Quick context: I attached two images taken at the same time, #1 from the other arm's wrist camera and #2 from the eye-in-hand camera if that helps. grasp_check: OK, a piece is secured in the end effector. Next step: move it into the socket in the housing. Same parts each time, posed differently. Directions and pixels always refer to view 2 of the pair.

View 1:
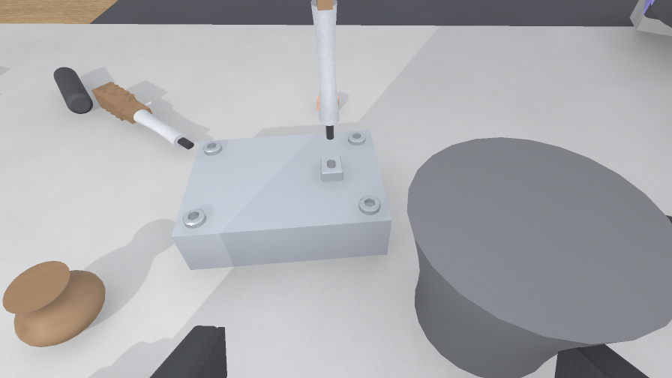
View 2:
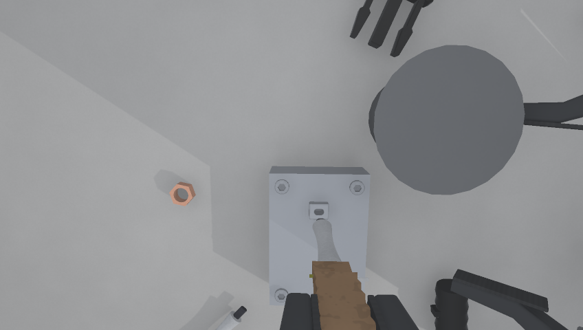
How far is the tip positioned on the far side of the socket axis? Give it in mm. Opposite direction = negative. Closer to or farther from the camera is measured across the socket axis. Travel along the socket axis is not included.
0.0
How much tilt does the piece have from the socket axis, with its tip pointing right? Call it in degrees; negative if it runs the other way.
0
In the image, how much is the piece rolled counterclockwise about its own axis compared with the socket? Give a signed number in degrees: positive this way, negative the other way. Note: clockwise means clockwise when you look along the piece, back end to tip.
0
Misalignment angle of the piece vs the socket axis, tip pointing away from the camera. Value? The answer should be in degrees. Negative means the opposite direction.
0
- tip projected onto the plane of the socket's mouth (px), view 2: (319, 212)
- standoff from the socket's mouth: 10.6 mm

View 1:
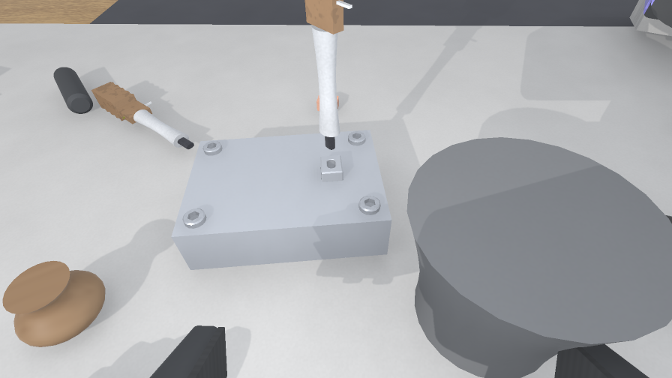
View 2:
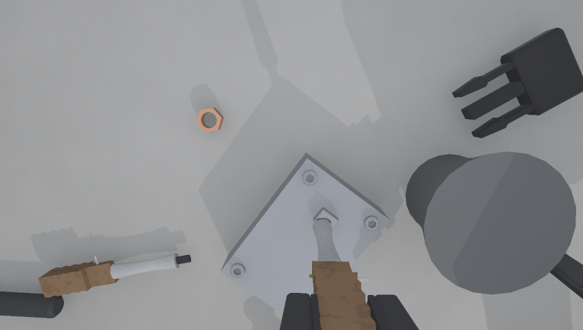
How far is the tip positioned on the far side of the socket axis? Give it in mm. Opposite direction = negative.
-2.4
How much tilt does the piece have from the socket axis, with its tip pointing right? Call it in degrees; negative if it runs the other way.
0
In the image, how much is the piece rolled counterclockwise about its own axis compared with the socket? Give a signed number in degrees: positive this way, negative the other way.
36
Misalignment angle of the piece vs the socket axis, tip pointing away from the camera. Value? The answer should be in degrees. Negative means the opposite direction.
0
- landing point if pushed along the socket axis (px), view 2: (320, 217)
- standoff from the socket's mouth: 4.2 mm

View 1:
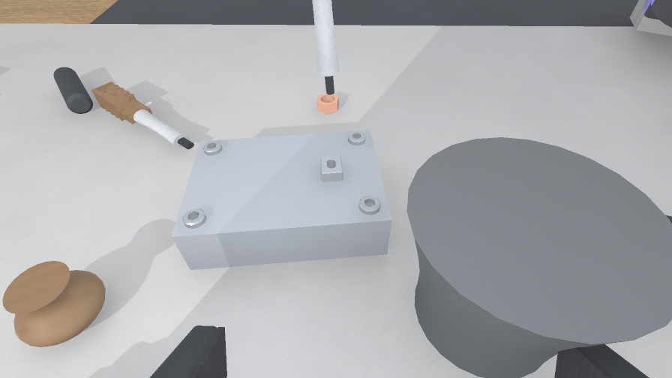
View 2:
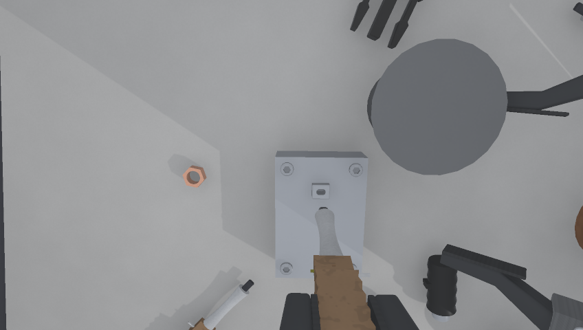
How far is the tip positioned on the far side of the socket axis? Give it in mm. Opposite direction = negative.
-0.8
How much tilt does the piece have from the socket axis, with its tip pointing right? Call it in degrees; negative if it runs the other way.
1
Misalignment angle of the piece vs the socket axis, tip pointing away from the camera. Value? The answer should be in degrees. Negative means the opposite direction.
-2
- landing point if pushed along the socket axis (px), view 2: (319, 190)
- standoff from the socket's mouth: 24.7 mm

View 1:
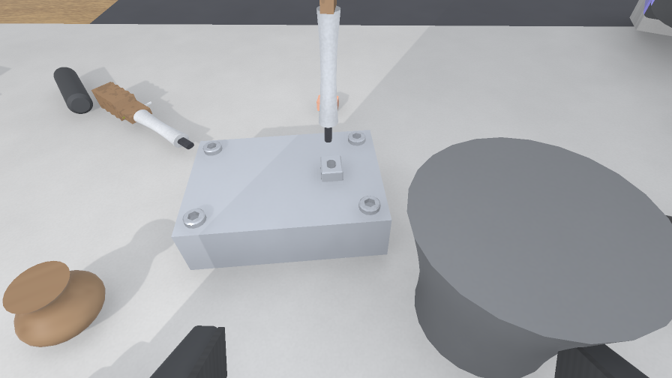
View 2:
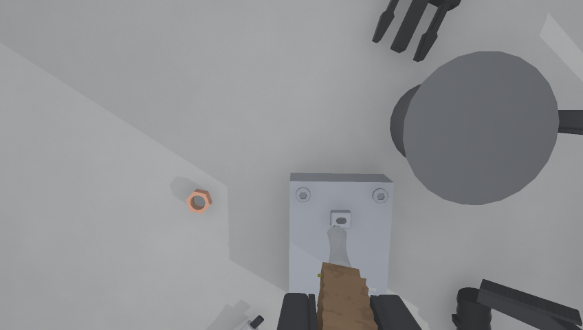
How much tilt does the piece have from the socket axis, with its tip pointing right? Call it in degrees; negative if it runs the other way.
4
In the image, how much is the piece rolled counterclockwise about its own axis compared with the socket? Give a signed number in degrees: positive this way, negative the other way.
-8
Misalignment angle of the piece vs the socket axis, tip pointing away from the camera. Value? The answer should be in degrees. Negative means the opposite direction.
4
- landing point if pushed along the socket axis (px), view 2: (334, 221)
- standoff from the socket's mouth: 7.3 mm

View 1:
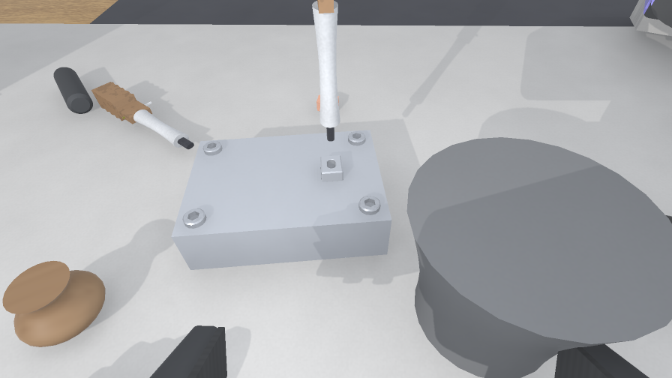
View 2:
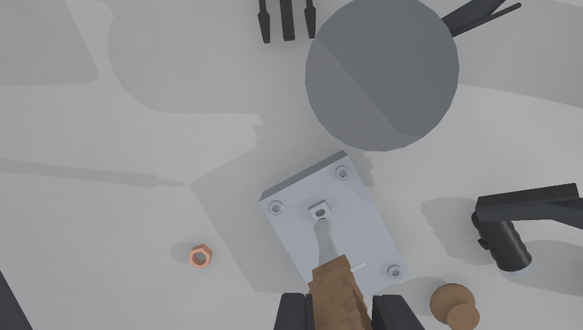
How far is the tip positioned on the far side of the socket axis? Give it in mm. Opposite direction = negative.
-0.2
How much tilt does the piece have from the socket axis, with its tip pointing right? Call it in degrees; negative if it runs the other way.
0
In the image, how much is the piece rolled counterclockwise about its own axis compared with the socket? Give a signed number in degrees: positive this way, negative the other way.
0
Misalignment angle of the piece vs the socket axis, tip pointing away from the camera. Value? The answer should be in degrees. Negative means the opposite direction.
0
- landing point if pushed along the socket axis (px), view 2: (320, 212)
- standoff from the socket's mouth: 10.0 mm

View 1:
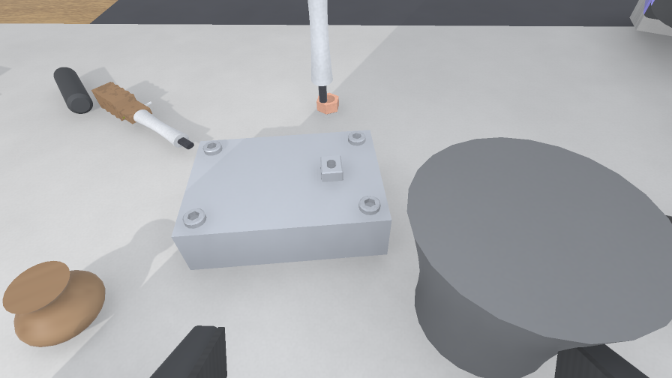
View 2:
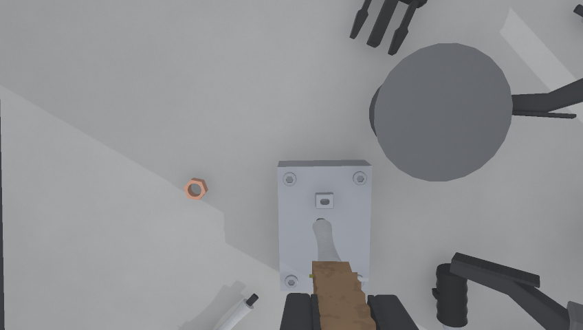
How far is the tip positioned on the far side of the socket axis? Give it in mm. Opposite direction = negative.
0.5
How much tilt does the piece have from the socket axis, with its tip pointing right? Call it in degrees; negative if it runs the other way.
0
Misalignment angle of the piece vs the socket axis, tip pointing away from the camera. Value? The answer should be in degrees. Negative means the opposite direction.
0
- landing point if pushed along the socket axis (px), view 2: (317, 204)
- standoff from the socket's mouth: 20.8 mm
